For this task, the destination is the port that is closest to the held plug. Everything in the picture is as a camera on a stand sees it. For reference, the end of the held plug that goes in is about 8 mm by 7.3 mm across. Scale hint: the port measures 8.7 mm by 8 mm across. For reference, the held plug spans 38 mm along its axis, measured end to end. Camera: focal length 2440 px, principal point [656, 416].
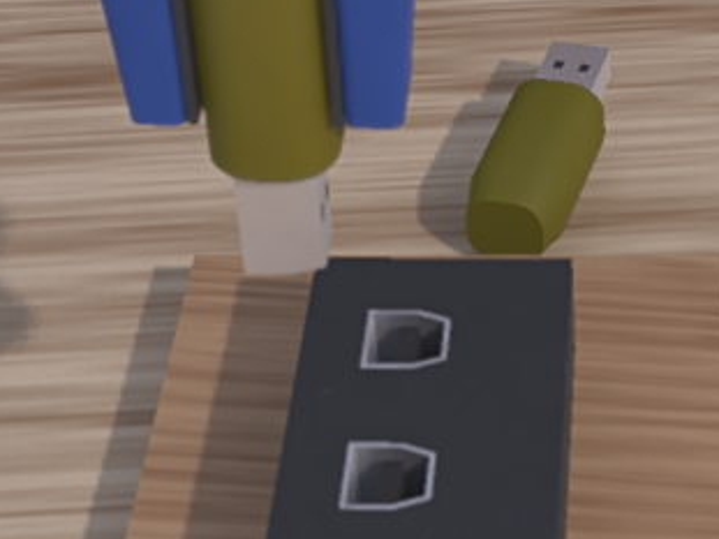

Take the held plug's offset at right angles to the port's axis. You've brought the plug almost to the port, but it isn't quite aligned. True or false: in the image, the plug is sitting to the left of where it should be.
True
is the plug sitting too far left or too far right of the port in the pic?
too far left
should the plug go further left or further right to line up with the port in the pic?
further right
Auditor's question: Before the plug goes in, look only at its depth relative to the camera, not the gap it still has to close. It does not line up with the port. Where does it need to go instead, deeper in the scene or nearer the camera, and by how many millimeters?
Nearer the camera, 1.2 mm
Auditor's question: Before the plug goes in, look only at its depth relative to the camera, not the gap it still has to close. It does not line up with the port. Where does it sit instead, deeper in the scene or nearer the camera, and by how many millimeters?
Deeper in the scene, 1.2 mm
